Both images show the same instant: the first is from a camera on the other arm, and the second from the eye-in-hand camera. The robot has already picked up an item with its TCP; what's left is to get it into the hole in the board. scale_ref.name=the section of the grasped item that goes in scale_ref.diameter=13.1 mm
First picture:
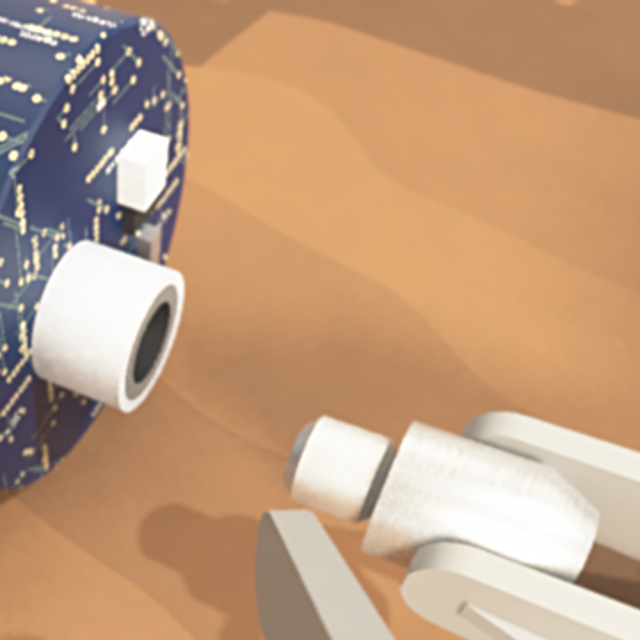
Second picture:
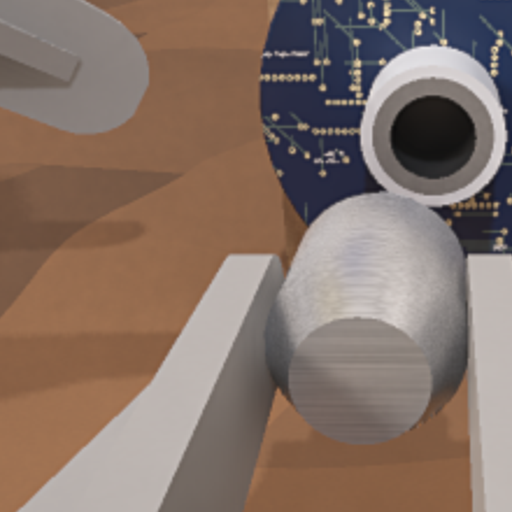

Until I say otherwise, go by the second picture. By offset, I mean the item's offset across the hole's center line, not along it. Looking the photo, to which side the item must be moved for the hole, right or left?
Right

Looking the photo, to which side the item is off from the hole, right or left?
Left

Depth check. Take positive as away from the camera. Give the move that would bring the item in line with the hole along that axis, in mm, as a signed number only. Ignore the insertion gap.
-5.8

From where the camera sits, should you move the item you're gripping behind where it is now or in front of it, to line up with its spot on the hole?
In front

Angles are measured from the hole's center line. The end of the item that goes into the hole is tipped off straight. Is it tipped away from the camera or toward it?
away

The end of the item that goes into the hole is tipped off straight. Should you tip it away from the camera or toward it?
toward

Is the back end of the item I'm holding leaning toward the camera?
Yes.
